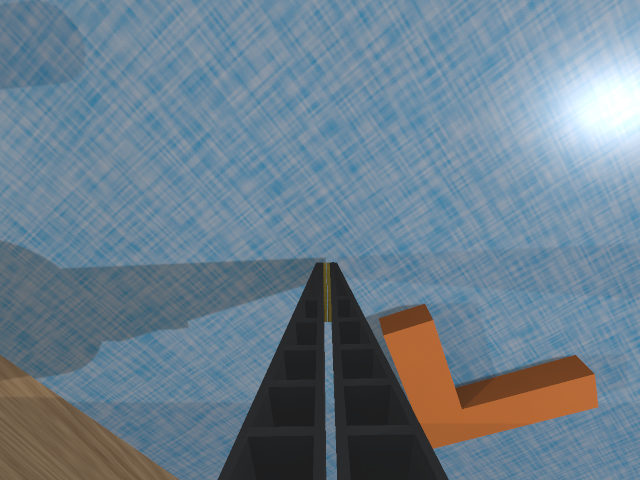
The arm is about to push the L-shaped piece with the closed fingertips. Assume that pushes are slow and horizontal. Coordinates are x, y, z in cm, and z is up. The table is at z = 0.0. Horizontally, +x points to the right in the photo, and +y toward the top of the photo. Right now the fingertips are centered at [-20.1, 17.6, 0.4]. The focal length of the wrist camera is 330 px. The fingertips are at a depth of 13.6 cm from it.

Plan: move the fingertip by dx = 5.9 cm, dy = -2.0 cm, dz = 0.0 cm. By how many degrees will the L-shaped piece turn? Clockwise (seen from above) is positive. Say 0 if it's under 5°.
17
